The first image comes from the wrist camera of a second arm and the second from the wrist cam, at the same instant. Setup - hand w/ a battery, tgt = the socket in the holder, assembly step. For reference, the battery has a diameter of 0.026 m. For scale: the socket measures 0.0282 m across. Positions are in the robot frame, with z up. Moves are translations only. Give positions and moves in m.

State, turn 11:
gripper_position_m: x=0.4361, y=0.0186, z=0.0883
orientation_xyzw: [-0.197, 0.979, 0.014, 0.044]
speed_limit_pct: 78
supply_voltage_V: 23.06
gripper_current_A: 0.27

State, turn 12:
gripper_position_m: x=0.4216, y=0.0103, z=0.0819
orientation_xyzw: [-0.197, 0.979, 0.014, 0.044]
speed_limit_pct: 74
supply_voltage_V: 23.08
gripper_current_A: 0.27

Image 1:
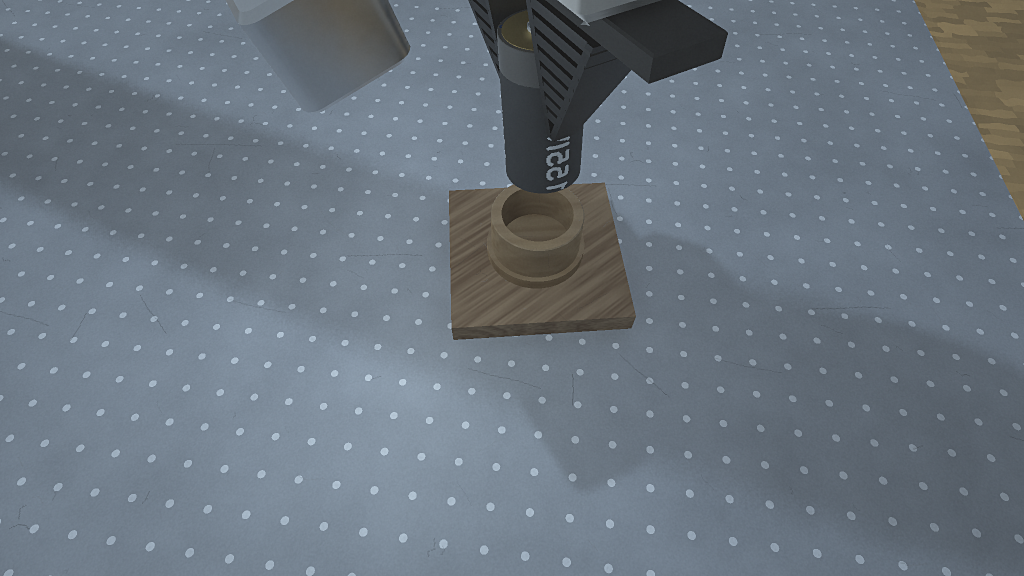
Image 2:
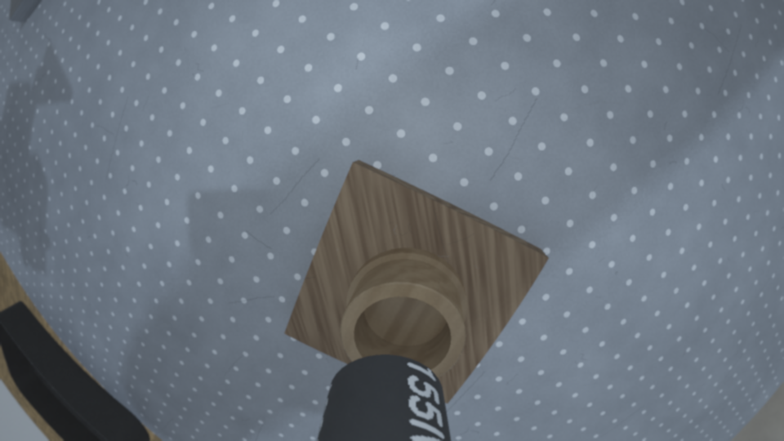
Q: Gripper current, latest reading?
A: 0.27 A
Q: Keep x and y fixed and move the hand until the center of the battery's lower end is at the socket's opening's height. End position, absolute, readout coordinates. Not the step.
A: x=0.4216, y=0.0103, z=0.0570
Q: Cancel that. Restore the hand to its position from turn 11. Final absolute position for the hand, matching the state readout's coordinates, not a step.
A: x=0.4361, y=0.0186, z=0.0883
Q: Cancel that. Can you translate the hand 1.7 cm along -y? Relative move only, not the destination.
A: x=0.0000, y=-0.0170, z=0.0000
